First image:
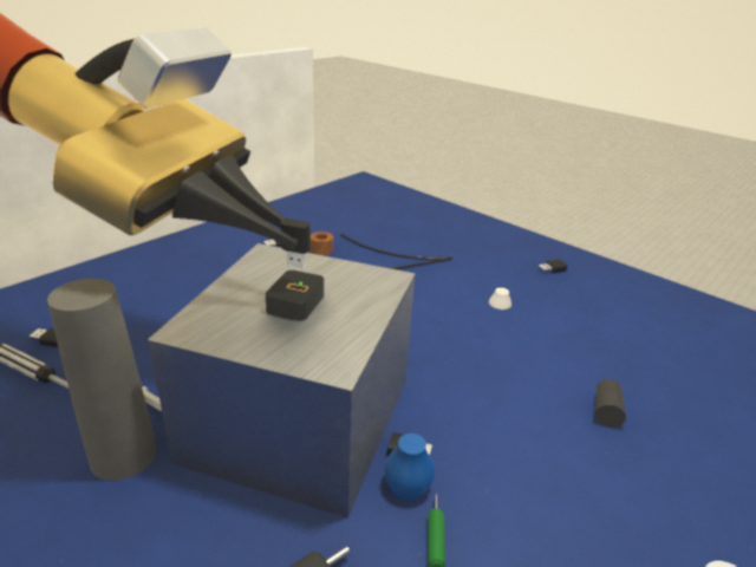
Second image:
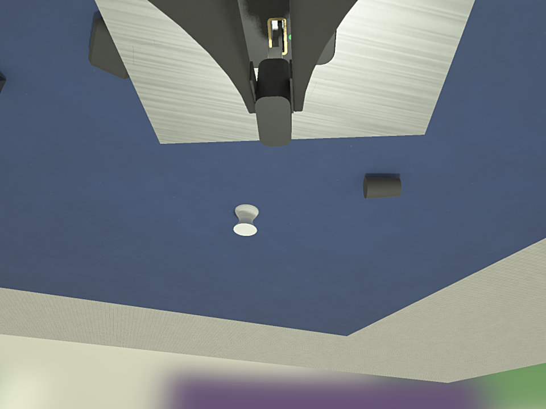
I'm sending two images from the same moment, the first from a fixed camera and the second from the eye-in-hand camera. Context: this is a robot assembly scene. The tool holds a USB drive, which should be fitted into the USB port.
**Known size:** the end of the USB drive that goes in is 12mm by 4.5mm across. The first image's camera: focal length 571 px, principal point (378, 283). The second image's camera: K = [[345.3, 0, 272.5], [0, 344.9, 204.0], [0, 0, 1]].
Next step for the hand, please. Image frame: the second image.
It's lined up and straight, so push it straight in.
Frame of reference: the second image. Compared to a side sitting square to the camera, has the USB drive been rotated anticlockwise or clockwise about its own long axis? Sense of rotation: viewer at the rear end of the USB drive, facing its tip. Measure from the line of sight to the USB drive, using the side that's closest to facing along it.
Anticlockwise
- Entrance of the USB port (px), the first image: (297, 287)
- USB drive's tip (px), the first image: (296, 265)
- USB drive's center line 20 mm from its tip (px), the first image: (295, 238)
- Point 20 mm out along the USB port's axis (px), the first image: (296, 261)
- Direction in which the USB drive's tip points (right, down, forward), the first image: [-0.04, 0.86, 0.51]
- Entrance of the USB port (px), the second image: (277, 37)
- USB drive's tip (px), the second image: (276, 63)
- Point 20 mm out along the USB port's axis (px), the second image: (276, 67)
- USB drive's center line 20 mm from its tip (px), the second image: (274, 99)
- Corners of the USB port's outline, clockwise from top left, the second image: (269, 20), (283, 20), (284, 52), (272, 53)
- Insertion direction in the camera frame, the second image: [0.03, -0.81, 0.59]
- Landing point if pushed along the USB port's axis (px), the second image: (277, 37)
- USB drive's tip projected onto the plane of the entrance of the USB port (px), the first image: (297, 287)
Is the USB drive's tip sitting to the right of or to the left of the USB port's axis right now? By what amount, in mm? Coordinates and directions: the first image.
Left, 0.1 mm
